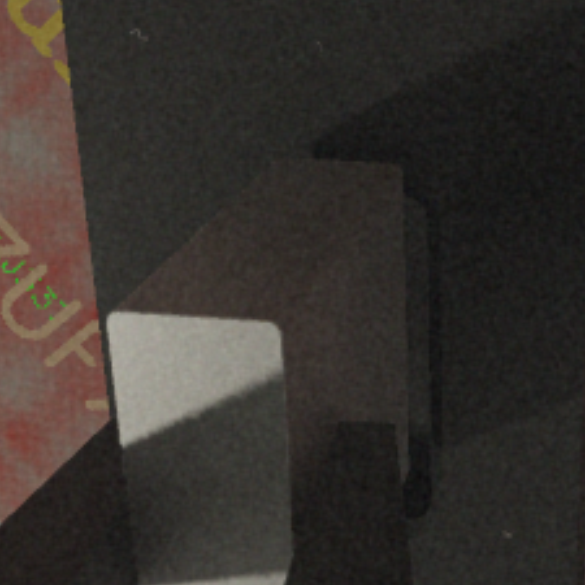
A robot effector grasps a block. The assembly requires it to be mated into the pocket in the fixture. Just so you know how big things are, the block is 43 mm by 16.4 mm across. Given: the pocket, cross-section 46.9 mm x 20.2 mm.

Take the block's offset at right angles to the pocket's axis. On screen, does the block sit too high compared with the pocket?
Yes
